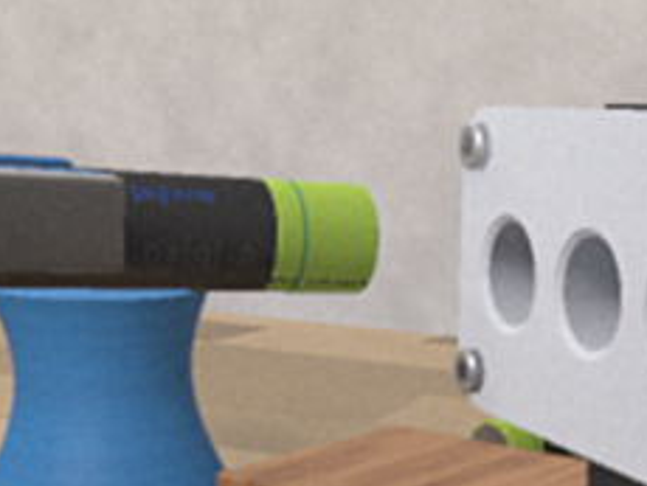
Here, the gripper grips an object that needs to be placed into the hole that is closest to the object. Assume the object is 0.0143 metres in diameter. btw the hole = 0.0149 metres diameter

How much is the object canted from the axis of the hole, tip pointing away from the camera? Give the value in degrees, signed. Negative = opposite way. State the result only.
2.2
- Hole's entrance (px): (506, 274)
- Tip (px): (358, 239)
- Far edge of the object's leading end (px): (337, 240)
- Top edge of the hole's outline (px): (505, 221)
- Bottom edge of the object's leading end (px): (358, 293)
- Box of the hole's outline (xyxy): [482, 221, 532, 327]
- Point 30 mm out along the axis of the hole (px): (304, 280)
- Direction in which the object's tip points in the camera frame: [0.86, -0.06, 0.50]
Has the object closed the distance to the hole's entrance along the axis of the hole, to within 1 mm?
No
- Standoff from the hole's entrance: 22 mm
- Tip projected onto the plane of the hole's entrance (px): (507, 237)
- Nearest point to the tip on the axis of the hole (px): (358, 279)
